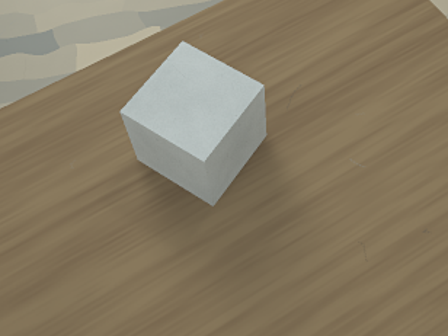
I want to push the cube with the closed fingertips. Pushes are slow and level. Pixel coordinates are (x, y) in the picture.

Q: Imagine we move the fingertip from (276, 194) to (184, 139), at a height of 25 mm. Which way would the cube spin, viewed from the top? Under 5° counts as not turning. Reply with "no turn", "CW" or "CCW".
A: CW

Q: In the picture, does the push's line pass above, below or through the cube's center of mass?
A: Below it

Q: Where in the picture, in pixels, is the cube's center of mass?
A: (198, 124)
